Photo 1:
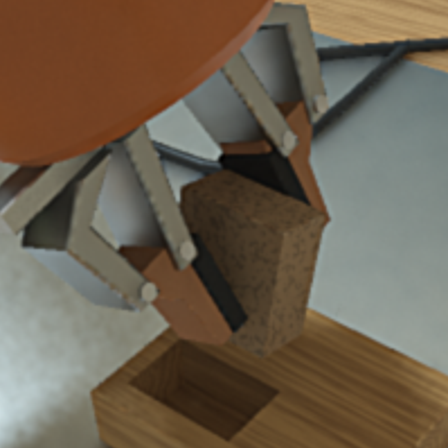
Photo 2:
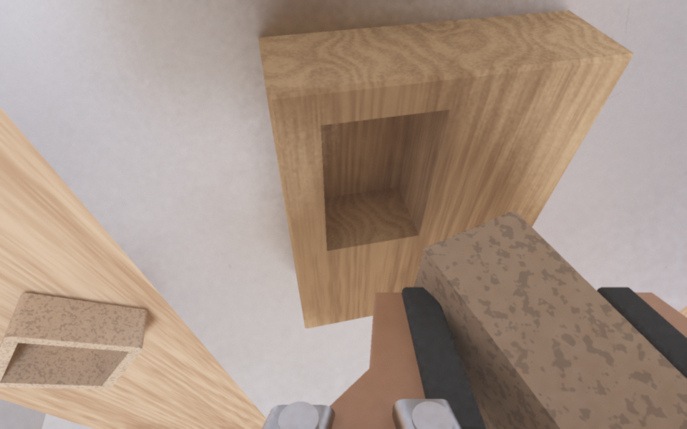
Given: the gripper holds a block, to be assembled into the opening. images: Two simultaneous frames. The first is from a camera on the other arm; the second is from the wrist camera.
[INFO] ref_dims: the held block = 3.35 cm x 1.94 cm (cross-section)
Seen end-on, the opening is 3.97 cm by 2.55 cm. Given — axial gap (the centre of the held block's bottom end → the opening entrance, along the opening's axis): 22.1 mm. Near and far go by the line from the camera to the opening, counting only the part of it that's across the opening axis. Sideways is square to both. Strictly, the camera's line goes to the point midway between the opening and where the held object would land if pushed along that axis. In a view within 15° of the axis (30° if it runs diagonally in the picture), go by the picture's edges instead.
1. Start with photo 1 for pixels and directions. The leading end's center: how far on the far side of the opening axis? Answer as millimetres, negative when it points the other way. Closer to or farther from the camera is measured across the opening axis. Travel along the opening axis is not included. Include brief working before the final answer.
Photo 1: leading end at (235, 322), opening at (203, 387)
Photo 2: leading end at (449, 278), opening at (379, 190)
Let g be the gap along the axis, d the offset away from photo 1's camera, and s the offset to the right in photo 1
s ≈ 10.5 mm
In photo 1 it looks 17.8 mm out along the axis: 0.71 g + 0.7 d - 0.02 s = 17.8
In photo 2 it looks 22.1 mm out along the axis: 0.75 g - 0.25 d + 0.62 s = 22.1
Solving: g = 21.9 mm, d = 3.5 mm
=> +3.5
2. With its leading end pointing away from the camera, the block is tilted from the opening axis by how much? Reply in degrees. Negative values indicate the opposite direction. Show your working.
Leading end at (235, 322)
30 mm back along its center line: (250, 223)
If it were straight, that would be at (232, 233)
The difference has a component of 11.8 px farther from the camera
At about 2.32 px/mm, that's 11.8 / 2.32 = 5.1 mm
Its rear end leans asin(5.1 / 30) = 10° that way, so its leading end points closer to the camera
=> -10
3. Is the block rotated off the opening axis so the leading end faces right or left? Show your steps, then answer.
Leading end at (235, 322)
30 mm back along its center line: (250, 223)
If it were straight, that would be at (232, 233)
The difference has a component of 18.6 px right
At about 3.78 px/mm, that's 18.6 / 3.78 = 4.9 mm
Its rear end leans asin(4.9 / 30) = 9° that way, so its leading end points left
=> left
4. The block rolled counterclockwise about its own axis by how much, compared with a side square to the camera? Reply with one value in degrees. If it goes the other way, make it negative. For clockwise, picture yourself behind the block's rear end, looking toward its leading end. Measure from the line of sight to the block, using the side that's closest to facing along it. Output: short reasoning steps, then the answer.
Across its leading end, its midline runs from (190, 298) to (282, 346)
Square to the camera, that would run from (177, 313) to (292, 331)
So it's rolled about 33° clockwise
=> -33
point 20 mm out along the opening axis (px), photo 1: (199, 337)
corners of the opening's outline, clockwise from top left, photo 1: (126, 383), (181, 337), (280, 391), (228, 442)
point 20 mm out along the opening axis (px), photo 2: (406, 262)
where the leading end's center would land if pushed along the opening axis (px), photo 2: (414, 201)
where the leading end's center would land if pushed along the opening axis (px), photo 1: (237, 378)
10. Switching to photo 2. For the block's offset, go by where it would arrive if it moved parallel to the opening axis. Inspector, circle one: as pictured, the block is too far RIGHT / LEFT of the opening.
Right
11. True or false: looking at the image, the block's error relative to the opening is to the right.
True
